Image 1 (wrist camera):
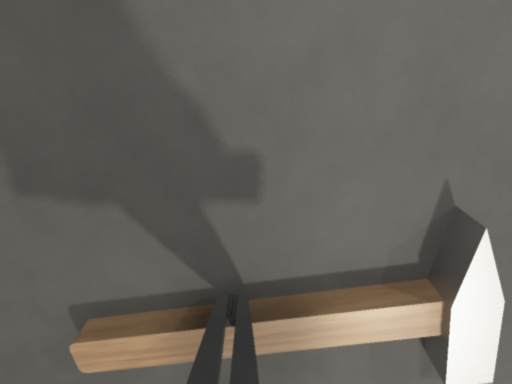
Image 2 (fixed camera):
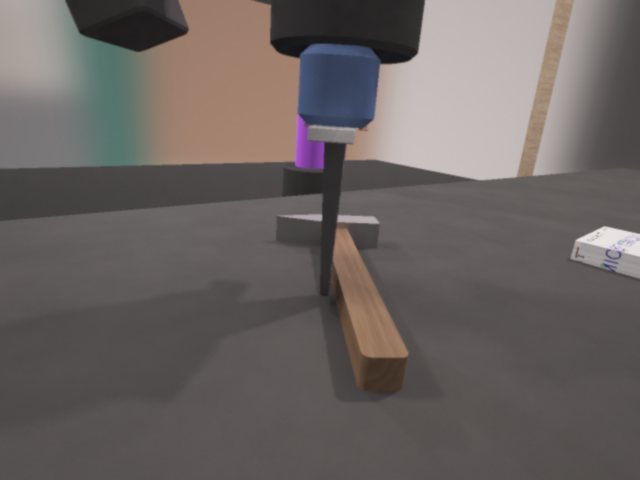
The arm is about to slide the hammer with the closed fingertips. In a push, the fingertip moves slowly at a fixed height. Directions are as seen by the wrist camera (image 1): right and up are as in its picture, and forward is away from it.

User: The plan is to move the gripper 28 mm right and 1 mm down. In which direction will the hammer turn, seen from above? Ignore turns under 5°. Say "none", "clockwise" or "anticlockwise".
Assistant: none

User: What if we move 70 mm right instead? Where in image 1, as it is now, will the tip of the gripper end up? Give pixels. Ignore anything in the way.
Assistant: [374, 297]

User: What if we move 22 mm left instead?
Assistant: [190, 297]
